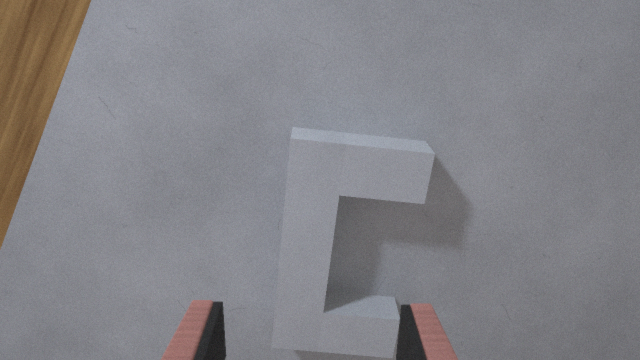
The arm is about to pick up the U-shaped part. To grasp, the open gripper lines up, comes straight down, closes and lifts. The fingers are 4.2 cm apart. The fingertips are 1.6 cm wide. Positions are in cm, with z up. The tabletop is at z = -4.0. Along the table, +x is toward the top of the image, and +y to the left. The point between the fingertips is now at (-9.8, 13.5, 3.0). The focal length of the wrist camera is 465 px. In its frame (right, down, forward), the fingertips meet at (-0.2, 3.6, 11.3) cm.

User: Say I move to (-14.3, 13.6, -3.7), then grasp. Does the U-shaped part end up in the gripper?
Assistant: No

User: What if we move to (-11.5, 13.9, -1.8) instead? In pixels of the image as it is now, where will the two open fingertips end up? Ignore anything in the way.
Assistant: (242, 278) and (361, 280)

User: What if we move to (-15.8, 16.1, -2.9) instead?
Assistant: (198, 355) and (301, 356)

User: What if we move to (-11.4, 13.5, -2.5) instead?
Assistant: (256, 266) and (371, 268)

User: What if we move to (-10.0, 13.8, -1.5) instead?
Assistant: (241, 243) and (367, 245)

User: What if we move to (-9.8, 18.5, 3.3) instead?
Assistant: (12, 338) and (191, 340)
